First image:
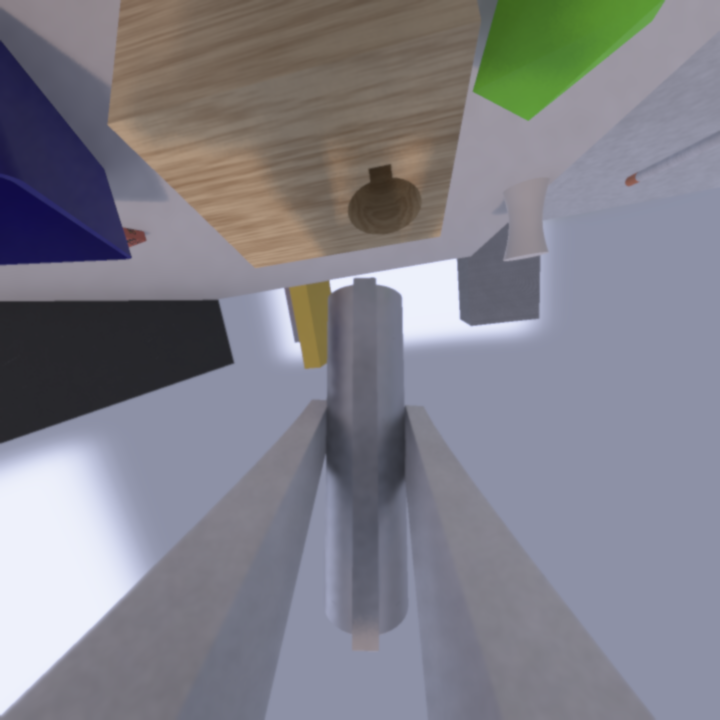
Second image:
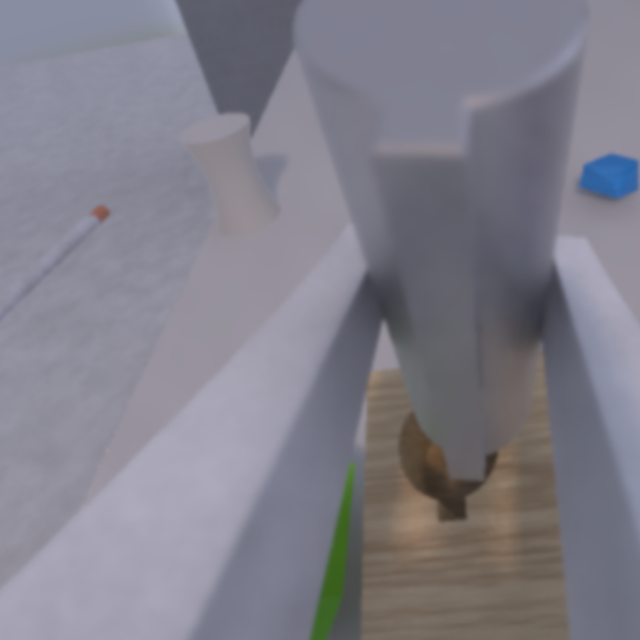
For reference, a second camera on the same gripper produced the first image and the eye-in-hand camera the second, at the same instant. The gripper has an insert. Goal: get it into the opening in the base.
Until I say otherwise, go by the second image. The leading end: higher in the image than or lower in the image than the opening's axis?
Higher

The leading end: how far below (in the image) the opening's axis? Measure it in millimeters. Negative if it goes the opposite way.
-3.7

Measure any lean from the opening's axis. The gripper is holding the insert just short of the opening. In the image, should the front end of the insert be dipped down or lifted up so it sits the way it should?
up

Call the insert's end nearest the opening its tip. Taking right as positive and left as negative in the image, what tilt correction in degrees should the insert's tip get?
4.7°

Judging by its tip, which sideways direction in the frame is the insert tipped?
Left

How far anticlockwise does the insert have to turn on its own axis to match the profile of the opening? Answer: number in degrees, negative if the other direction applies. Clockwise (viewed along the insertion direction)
7.8

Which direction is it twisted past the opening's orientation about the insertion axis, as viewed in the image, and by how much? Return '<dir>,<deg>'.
clockwise,7.8
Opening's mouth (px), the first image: (384, 209)
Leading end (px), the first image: (365, 298)
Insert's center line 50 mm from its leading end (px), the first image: (365, 438)
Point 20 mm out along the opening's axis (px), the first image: (389, 259)
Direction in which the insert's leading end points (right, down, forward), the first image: [0.00, -0.99, 0.11]
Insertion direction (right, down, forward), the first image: [-0.08, -0.98, 0.17]
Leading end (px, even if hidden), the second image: (471, 392)
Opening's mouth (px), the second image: (448, 442)
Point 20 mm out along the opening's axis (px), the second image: (436, 424)
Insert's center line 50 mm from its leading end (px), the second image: (462, 283)
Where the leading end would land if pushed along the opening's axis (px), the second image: (484, 426)
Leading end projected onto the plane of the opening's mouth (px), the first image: (358, 220)

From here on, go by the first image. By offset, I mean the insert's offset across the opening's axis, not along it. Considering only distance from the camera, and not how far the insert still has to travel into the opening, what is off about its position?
It is too far from the camera

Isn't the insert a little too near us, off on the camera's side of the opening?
No

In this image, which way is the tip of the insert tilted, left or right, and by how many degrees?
Right, 4.7 degrees

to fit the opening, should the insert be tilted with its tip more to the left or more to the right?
left
